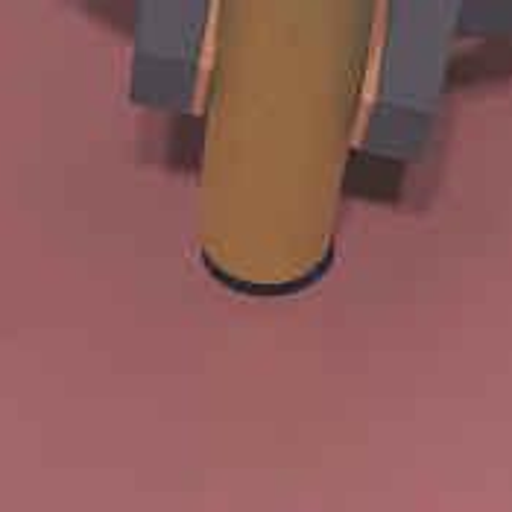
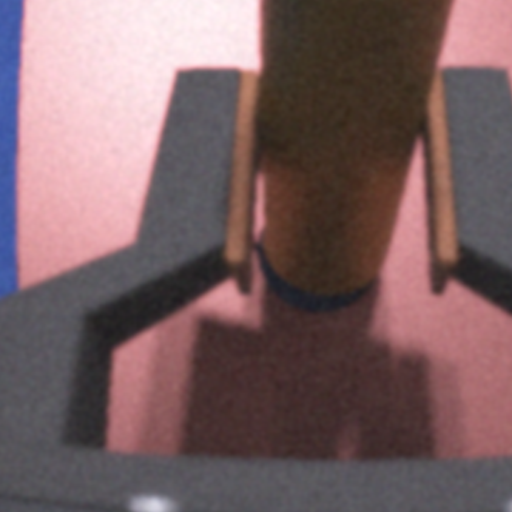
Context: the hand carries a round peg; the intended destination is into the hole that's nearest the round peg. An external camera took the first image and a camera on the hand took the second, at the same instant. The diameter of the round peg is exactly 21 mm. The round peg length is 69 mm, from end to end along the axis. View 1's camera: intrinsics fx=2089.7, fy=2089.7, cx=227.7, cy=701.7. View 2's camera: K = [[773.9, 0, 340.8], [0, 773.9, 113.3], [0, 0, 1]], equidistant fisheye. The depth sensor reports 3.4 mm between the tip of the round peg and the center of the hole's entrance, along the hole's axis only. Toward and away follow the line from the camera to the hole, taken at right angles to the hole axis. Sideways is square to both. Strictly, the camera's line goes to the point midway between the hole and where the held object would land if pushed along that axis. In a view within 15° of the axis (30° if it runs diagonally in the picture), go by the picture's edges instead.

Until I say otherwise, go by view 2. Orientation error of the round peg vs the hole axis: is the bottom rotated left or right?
Right

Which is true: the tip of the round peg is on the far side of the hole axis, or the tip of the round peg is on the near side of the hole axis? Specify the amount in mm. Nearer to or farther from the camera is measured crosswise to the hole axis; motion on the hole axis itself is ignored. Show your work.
View 2: bottom at (326, 241), hole at (318, 252)
View 1: bottom at (263, 236), hole at (268, 249)
Let g be the gap along the axis, d the offset away from view 2's camera, and s the offset to the right in view 2
s ≈ 0.3 mm
In view 2 it looks 2.1 mm out along the axis: 0.33 g + 0.95 d = 2.1
In view 1 it looks 2.0 mm out along the axis: 0.73 g - 0.56 d + 0.38 s = 2.0
Solving: g = 3.4 mm, d = 1.0 mm
=> 1.0 mm to the far side

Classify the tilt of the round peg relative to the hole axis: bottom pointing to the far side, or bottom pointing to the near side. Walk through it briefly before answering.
Bottom at (326, 241)
50 mm back along its center line: (350, 37)
If it were straight, that would be at (405, 104)
The difference has a component of 36.8 px to the far side
At about 7.6 px/mm, that's 36.8 / 7.6 = 4.8 mm
Its upper end leans asin(4.8 / 50) = 6° that way, so its bottom points to the near side
=> Near side
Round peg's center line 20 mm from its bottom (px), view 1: (275, 154)
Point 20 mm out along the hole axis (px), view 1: (267, 150)
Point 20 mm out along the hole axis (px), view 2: (340, 213)
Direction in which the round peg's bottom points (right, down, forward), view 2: [-0.07, 0.60, 0.80]
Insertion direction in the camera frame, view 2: [-0.19, 0.45, 0.88]
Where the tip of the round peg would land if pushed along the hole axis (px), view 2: (323, 247)
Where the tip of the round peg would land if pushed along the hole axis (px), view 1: (263, 252)

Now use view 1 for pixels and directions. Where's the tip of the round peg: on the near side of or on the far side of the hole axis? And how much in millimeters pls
0.7 mm to the near side
